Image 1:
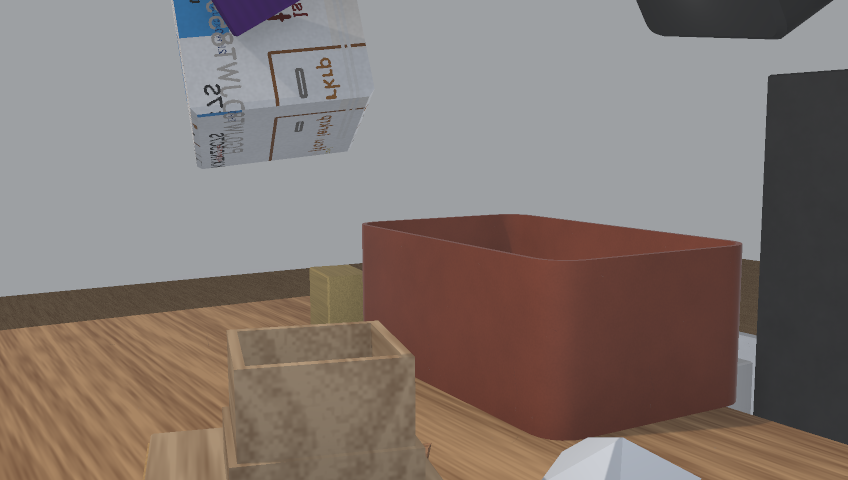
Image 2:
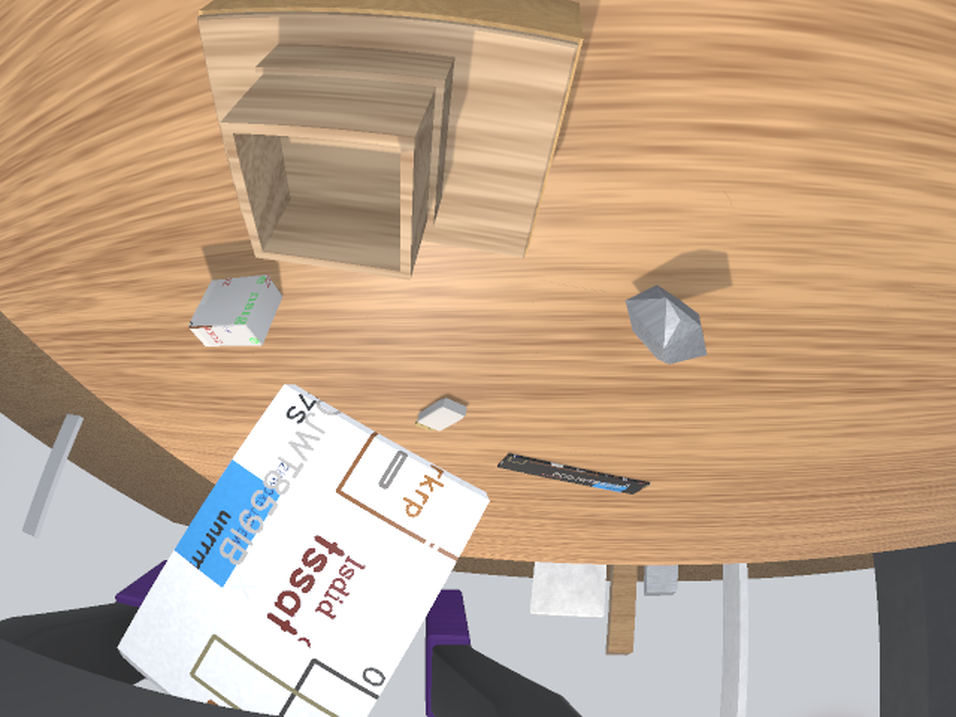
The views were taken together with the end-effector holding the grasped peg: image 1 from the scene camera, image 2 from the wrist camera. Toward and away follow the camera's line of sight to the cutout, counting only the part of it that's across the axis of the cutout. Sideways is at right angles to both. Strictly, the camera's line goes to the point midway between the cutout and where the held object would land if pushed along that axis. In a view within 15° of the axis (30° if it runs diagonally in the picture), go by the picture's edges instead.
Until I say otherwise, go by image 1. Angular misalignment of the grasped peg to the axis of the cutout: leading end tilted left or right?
Right
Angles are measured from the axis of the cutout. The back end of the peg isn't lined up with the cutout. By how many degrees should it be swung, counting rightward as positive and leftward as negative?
+8°
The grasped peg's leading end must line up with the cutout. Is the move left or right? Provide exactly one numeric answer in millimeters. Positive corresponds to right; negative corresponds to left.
+7
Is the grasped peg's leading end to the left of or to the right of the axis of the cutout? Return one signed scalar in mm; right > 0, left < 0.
-7
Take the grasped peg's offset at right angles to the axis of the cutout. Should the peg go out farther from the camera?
Yes
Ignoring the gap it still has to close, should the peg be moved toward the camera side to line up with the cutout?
No
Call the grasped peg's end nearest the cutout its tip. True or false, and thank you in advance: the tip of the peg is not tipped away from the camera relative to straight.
True
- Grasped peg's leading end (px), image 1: [280, 135]
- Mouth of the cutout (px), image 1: [314, 342]
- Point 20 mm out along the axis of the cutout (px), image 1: [312, 268]
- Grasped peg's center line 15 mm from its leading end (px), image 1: [269, 73]
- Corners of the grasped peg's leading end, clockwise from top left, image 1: [197, 114], [369, 96], [347, 151], [202, 169]
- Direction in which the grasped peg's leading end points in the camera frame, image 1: [0.20, 0.96, -0.18]
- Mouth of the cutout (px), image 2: [320, 205]
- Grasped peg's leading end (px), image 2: [392, 465]
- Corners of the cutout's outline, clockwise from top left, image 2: [232, 133], [400, 147], [400, 271], [262, 251]
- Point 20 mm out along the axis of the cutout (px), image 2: [291, 266]
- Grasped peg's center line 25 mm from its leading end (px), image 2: [323, 579]
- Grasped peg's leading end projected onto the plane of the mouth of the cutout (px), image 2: [440, 253]
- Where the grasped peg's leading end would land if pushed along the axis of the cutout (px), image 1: [286, 374]
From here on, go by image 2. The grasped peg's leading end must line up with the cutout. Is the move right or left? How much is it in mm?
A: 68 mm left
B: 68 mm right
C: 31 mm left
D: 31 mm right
C
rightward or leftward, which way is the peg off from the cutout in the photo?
rightward
